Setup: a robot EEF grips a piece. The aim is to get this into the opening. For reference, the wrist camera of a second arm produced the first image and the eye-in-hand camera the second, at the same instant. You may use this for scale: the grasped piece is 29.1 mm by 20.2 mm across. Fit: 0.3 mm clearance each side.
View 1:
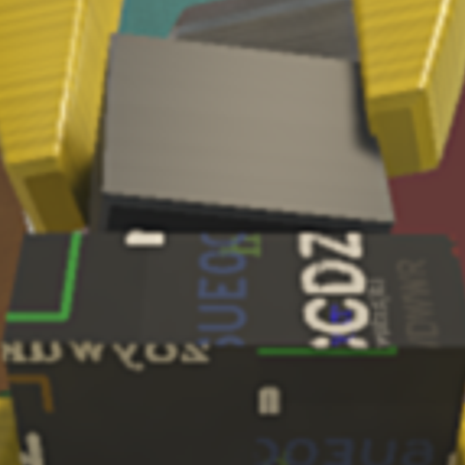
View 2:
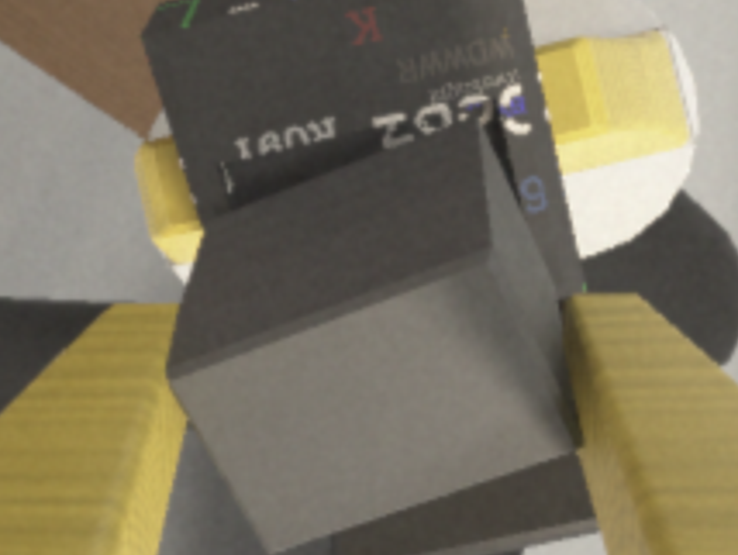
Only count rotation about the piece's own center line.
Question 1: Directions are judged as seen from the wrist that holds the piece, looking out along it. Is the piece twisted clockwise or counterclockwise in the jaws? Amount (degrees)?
23 degrees counterclockwise
